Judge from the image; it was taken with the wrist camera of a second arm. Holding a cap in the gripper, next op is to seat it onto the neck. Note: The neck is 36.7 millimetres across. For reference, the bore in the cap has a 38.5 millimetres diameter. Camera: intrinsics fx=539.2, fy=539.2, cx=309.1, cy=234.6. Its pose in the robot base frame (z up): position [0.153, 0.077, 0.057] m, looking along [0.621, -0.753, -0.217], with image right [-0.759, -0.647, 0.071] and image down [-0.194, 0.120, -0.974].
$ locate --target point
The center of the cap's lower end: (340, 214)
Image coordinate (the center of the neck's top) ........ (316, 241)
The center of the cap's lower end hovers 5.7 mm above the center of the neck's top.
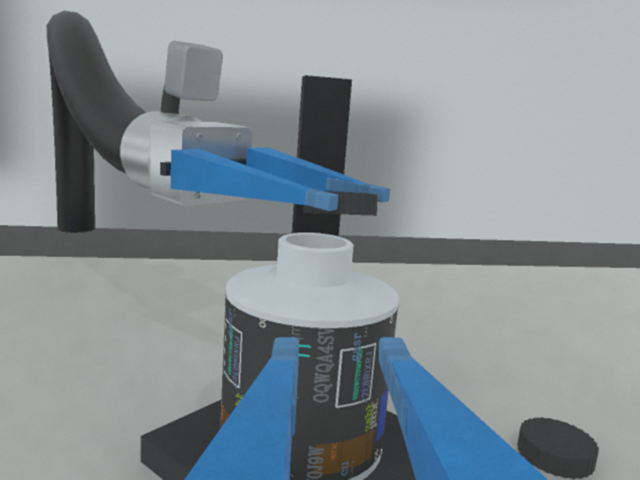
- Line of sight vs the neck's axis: 77°
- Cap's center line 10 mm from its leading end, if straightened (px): (341, 197)
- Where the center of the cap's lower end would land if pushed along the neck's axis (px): (339, 223)
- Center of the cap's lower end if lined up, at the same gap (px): (317, 229)

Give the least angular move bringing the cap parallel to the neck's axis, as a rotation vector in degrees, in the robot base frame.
[-7, -8, 0]

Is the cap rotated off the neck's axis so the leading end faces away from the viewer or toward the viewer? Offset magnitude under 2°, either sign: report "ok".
Toward

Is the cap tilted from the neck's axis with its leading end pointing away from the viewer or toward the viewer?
Toward

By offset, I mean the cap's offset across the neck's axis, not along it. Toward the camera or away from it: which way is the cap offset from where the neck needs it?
Away

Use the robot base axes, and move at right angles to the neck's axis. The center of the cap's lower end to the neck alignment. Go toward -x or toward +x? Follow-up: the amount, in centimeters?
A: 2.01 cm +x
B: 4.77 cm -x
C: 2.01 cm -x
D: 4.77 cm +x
C

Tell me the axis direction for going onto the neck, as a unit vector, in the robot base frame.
[0.00, 0.00, -1.00]
